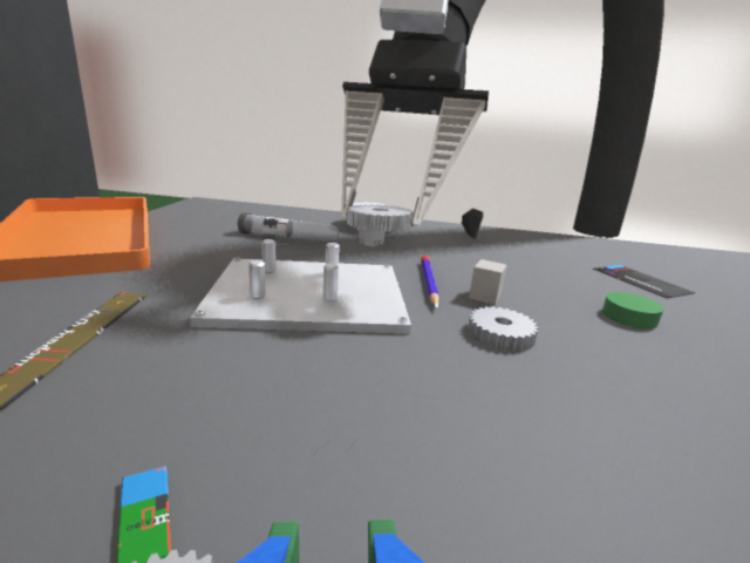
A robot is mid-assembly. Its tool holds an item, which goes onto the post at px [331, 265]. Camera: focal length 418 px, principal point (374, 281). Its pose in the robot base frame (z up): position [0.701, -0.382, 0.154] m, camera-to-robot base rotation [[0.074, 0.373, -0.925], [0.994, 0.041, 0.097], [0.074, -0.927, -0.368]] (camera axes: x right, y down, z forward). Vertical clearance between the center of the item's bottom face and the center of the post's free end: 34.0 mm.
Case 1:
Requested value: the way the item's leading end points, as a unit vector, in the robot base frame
[0.04, 0.01, -1.00]
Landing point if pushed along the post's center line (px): (376, 264)
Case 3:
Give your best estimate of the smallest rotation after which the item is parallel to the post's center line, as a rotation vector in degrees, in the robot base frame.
[-1, 2, 0]
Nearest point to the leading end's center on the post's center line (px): (332, 224)
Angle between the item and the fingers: 39°
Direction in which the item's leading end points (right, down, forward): [-0.06, 0.94, 0.33]
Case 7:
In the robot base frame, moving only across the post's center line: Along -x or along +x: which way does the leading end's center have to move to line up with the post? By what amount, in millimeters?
Unclear from this view: probably between 0 mm and 13 mm +x. I'd look again from closer, or from another side.
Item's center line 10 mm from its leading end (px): (380, 212)
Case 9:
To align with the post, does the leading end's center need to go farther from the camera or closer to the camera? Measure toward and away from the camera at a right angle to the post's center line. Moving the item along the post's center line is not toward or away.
Closer
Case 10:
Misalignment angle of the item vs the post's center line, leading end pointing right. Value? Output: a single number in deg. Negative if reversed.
1
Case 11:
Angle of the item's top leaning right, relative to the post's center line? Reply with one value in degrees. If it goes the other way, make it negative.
-1
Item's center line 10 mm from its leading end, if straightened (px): (380, 212)
